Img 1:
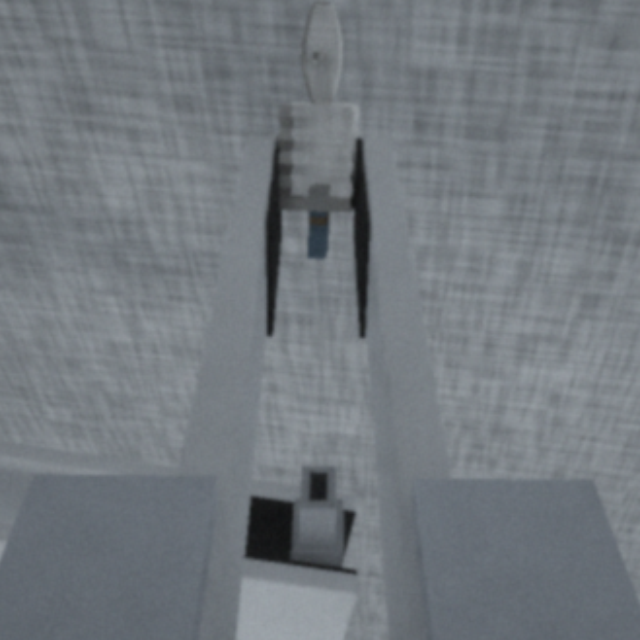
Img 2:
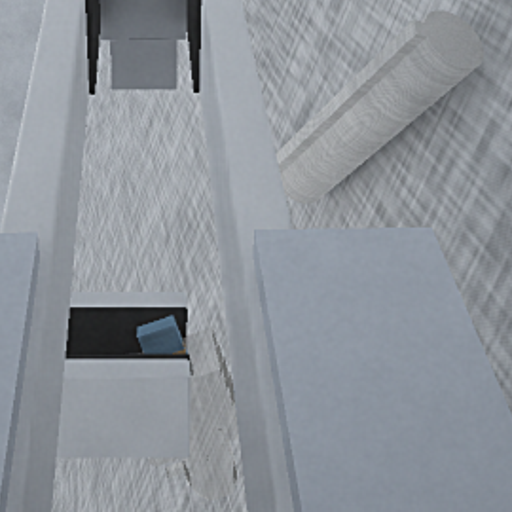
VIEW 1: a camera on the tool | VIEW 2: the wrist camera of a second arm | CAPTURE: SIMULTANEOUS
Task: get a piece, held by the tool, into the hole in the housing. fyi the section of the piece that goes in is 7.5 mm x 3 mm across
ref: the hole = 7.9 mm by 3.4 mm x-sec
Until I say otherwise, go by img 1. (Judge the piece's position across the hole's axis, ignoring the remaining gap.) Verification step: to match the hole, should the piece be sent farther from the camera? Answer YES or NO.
NO
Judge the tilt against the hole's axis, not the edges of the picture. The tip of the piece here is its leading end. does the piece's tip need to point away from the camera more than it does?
yes
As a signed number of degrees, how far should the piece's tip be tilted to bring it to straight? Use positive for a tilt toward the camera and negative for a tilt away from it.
-18°
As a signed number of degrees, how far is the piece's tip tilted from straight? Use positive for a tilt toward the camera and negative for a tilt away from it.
+18°
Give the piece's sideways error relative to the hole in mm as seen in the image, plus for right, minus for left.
-0.7 mm
